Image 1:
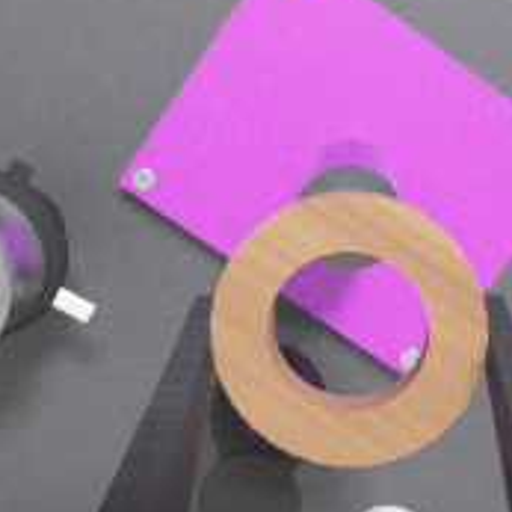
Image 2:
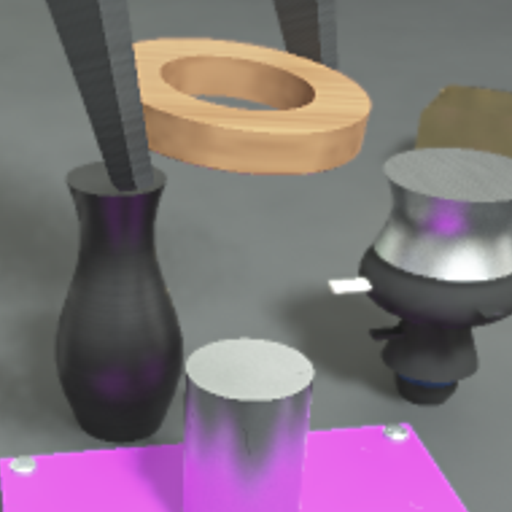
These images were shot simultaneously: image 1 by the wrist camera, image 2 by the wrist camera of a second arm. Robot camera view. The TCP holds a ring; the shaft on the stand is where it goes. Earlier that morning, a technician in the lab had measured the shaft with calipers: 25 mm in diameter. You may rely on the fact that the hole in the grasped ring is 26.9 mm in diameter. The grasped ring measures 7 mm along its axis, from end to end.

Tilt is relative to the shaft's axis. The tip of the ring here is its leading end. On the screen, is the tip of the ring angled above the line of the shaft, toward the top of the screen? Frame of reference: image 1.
No

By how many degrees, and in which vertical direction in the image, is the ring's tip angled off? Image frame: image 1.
6° down

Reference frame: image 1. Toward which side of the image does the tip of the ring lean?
Right

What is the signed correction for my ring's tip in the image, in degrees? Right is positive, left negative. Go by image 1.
-2°

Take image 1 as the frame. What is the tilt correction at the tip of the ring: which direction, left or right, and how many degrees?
Left, 2°

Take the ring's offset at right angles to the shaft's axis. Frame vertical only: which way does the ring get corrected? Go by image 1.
Toward the top
